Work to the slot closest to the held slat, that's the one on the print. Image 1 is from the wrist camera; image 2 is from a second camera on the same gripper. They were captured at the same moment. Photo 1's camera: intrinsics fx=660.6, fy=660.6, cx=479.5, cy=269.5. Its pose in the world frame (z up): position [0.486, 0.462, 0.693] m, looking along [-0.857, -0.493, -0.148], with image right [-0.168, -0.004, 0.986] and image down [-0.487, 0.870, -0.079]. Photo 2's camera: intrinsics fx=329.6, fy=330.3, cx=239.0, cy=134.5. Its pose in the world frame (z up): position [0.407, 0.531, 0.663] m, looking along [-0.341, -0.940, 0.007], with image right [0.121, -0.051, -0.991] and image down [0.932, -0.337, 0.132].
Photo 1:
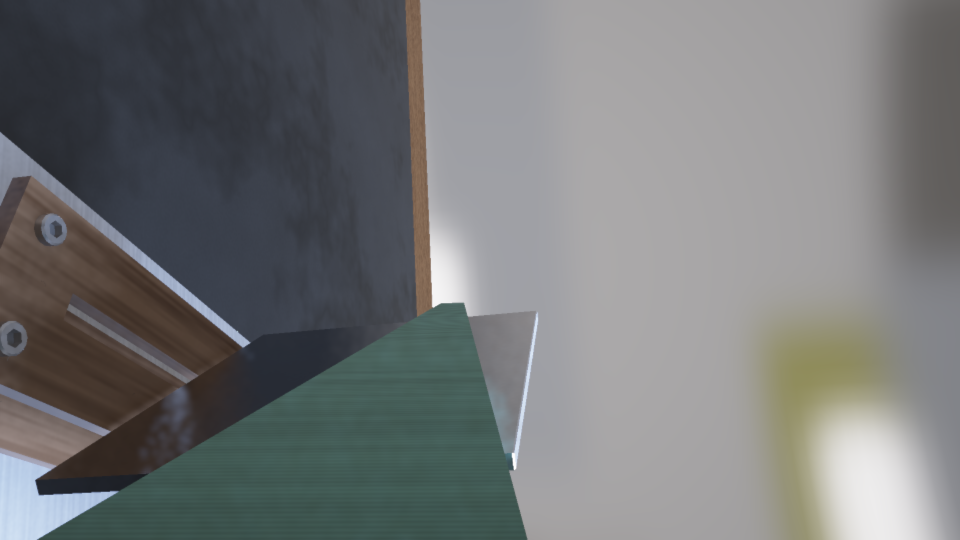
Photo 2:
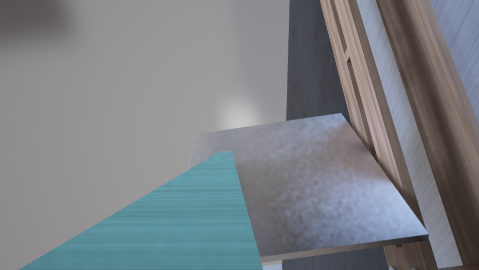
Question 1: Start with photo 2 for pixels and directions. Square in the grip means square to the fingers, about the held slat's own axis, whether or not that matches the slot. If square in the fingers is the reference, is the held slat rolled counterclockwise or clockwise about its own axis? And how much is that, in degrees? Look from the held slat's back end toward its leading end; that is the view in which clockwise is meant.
Clockwise, 10°

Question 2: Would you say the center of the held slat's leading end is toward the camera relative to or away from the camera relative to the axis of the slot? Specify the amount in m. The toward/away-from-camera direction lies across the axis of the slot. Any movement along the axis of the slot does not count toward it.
Toward, 0.0054 m

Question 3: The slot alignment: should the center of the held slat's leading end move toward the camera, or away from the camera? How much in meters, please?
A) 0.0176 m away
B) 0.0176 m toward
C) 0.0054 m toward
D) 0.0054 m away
D

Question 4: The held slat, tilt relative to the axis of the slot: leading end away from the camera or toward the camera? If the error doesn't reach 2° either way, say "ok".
ok

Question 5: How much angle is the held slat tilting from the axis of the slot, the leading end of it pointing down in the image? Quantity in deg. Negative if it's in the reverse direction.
-1

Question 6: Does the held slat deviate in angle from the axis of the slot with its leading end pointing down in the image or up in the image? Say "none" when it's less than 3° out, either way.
none

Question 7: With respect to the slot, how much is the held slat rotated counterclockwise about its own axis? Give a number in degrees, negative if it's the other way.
40

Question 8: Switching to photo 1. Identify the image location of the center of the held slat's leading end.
(180, 393)

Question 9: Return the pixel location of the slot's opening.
(194, 385)

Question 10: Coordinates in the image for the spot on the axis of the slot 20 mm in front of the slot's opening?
(293, 379)

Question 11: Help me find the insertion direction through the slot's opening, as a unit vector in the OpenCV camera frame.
[-0.99, 0.08, 0.15]

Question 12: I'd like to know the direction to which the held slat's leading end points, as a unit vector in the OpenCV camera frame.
[-0.98, 0.10, 0.14]

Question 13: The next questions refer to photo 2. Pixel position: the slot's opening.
(371, 143)

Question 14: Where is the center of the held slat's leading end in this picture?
(373, 160)

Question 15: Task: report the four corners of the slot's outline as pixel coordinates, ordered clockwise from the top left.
(349, 56), (402, 247), (396, 247), (346, 62)

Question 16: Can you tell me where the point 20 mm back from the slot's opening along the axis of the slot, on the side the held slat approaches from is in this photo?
(314, 151)

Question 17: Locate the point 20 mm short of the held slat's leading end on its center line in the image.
(313, 168)

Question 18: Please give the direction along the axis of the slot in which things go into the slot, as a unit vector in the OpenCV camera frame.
[0.99, -0.13, -0.01]

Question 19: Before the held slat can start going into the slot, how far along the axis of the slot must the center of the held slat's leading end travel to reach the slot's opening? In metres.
0.0021 m

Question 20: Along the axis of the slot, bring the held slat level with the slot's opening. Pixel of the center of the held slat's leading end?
(380, 159)

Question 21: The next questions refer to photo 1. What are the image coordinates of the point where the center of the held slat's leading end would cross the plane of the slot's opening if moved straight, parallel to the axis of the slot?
(170, 393)
